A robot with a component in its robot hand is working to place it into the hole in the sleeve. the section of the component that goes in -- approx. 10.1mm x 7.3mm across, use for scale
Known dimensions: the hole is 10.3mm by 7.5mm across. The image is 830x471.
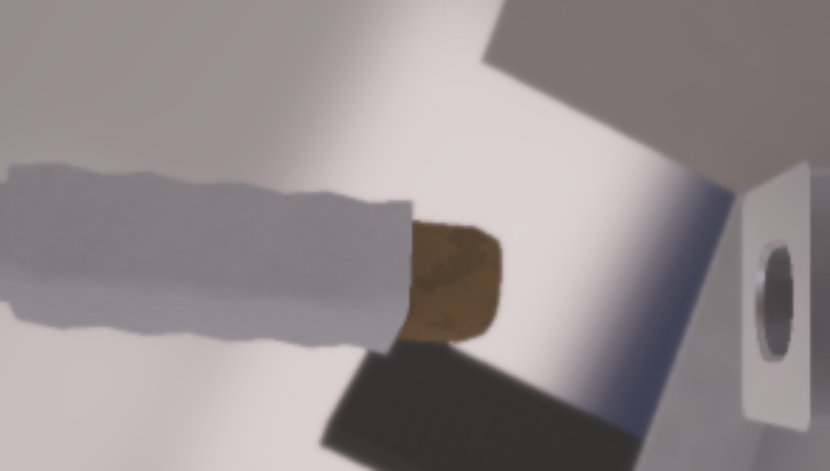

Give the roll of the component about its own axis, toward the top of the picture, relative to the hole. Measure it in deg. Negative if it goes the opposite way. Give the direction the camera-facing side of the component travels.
14
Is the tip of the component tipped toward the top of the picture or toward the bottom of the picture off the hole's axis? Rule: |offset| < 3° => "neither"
Down
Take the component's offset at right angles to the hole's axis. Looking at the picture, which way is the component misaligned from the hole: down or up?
Up
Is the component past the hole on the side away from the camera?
Yes
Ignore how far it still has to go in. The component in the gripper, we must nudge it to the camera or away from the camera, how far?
To the camera, 3 mm.
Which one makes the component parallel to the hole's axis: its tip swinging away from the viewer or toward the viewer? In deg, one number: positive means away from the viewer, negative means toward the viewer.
-9
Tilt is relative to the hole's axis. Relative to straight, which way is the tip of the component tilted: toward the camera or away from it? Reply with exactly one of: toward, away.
away
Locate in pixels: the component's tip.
[489, 288]
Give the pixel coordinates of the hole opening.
[772, 301]
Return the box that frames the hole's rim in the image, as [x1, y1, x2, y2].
[756, 246, 791, 355]
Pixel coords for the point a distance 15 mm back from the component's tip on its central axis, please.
[272, 268]
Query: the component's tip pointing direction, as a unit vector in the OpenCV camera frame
[0.96, 0.08, 0.27]
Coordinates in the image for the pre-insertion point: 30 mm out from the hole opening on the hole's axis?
[338, 299]
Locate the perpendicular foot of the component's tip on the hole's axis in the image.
[490, 300]
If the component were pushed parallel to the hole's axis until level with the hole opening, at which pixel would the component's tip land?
[763, 289]
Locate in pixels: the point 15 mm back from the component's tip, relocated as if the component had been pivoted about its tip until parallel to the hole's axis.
[273, 287]
